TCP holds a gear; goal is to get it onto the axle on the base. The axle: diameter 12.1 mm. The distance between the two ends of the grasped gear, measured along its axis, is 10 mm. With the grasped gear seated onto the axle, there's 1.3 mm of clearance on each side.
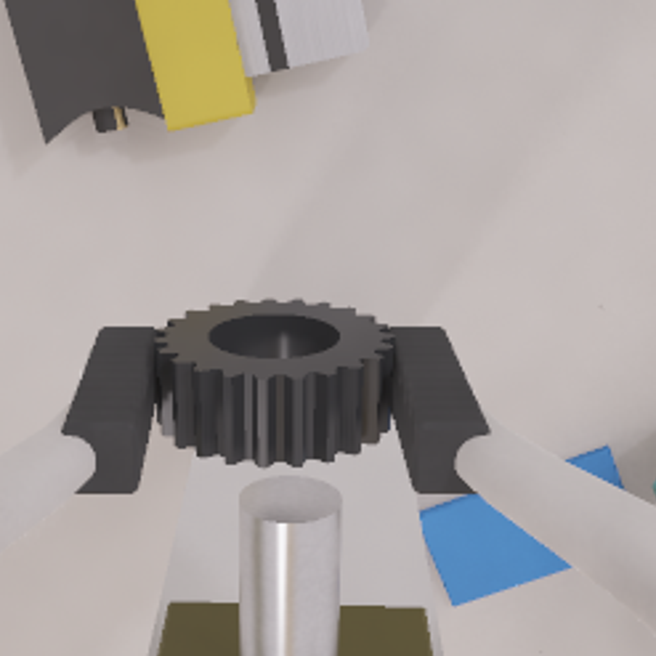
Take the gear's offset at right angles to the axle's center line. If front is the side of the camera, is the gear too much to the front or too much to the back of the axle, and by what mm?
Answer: Too much to the back, 1.2 mm.
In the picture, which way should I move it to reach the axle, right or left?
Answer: right
